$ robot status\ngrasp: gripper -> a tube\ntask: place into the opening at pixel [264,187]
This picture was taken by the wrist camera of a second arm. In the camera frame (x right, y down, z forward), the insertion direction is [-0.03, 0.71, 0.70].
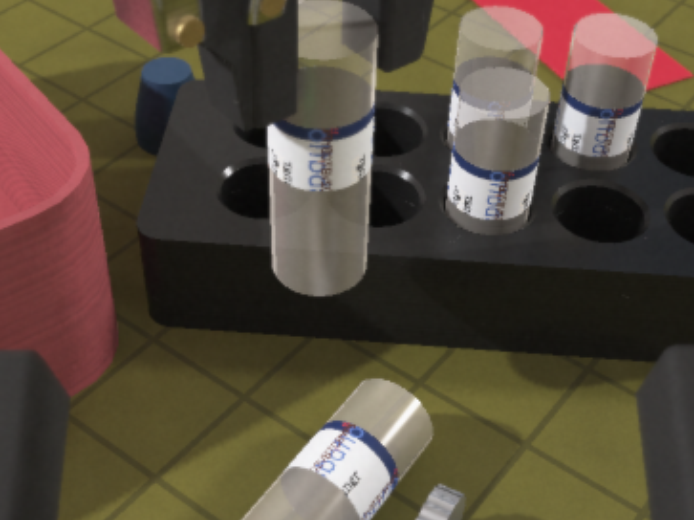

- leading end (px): (319, 266)
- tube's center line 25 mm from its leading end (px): (320, 172)
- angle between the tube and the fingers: 1.0 degrees
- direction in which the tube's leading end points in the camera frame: [-0.02, 0.71, 0.70]
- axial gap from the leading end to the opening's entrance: 10.1 mm
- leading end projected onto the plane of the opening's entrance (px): (318, 300)
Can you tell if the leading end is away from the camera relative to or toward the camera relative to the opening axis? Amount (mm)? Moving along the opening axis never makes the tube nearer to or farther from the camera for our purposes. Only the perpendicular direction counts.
toward, 38.7 mm
